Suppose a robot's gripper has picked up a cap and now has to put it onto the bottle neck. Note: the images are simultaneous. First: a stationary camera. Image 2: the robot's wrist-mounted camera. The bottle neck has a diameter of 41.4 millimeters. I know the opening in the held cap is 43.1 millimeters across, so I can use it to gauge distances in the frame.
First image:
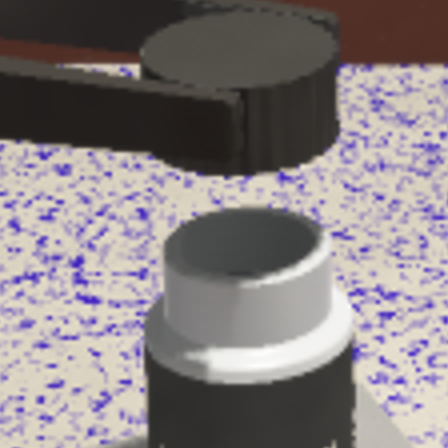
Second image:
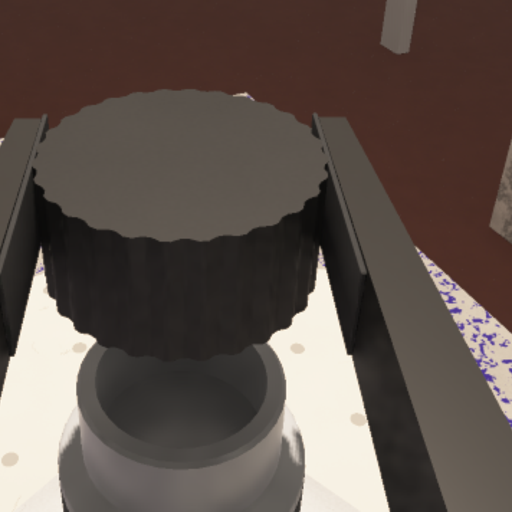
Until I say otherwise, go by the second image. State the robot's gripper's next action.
It's lined up and straight, so push it straight on.
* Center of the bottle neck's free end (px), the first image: [246, 242]
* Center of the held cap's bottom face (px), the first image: [241, 134]
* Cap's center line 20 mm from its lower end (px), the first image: [239, 58]
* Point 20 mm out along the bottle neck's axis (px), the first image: [244, 168]
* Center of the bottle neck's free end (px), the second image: [181, 375]
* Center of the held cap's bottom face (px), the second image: [180, 262]
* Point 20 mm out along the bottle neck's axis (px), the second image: [180, 298]
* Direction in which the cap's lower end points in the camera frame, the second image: [0.01, 0.86, 0.51]
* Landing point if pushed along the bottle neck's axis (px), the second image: [181, 377]
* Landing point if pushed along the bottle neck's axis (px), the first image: [244, 242]
